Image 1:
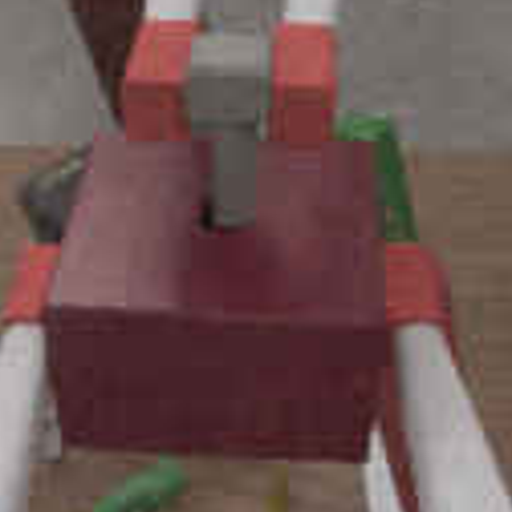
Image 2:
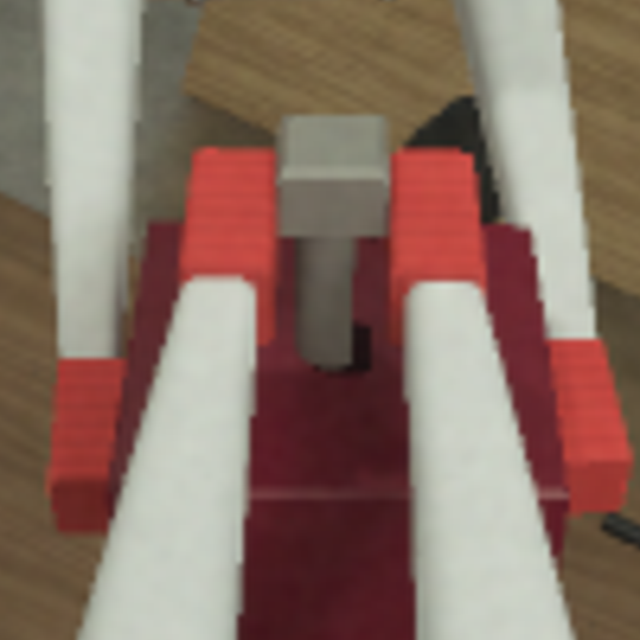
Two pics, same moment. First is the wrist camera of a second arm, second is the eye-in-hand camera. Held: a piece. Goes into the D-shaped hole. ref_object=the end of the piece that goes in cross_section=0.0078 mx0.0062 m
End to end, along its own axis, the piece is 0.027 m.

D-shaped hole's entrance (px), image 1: [220, 212]
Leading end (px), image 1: [230, 212]
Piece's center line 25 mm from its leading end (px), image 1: [230, 65]
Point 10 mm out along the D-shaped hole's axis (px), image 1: [219, 156]
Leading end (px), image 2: [330, 345]
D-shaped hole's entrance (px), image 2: [344, 347]
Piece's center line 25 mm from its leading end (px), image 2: [333, 158]
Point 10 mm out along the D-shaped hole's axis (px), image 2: [346, 277]
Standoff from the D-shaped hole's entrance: 0 mm
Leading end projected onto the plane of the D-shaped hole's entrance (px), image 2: [330, 346]
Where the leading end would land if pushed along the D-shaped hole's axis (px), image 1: [230, 213]
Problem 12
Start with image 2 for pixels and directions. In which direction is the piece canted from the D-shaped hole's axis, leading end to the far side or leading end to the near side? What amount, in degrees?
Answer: 0 degrees
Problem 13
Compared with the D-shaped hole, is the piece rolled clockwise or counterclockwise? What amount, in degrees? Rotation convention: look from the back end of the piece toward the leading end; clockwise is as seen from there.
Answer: Unclear from this view: somewhere between 23 degrees clockwise and 7 degrees counterclockwise. A closer look or another angle would help.
